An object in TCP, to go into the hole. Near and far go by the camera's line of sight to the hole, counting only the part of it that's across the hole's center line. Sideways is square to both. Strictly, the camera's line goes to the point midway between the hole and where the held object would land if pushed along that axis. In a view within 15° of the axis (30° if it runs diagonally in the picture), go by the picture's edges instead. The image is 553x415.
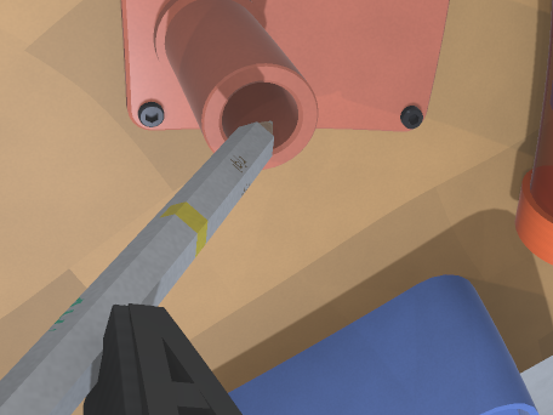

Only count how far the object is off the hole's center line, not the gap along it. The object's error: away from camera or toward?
Away from the camera.

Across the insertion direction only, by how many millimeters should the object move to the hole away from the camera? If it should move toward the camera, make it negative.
-1 mm

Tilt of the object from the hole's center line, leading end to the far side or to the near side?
far side

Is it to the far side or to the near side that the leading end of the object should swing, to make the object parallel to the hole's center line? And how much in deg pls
25° to the near side

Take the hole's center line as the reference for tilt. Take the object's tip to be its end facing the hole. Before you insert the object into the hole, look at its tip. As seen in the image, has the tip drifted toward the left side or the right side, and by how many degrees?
The right side, 24 degrees

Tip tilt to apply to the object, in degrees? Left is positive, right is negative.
+24°

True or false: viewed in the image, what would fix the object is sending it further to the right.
False

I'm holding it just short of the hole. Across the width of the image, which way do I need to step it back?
To the left.
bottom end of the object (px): (270, 122)
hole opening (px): (261, 120)
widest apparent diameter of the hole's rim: 78 px
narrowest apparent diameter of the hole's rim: 68 px
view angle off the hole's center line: 34°

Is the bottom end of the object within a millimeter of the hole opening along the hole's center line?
yes
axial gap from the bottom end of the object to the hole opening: 0.000 m
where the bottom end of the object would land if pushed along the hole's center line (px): (270, 121)
